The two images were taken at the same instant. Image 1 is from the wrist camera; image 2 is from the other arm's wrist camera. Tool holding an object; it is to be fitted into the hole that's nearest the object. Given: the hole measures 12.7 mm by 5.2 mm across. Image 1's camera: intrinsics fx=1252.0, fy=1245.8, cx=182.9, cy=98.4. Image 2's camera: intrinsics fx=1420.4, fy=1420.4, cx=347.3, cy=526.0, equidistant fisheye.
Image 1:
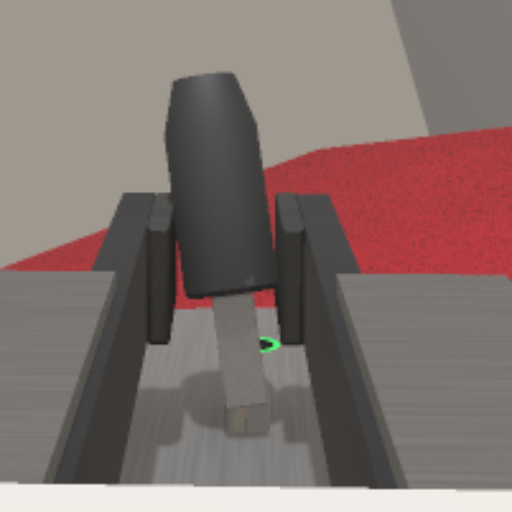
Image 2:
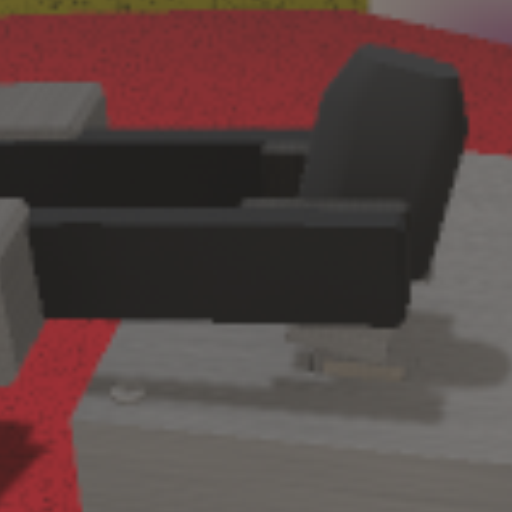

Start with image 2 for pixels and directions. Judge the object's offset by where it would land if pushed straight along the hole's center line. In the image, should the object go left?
No

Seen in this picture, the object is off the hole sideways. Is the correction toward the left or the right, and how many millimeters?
Toward the right, 3.3 mm

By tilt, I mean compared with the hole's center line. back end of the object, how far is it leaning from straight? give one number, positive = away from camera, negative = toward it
+5.1°

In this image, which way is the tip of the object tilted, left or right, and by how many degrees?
Left, 11.6 degrees

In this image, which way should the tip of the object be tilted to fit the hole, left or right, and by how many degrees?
Right, 11.6 degrees
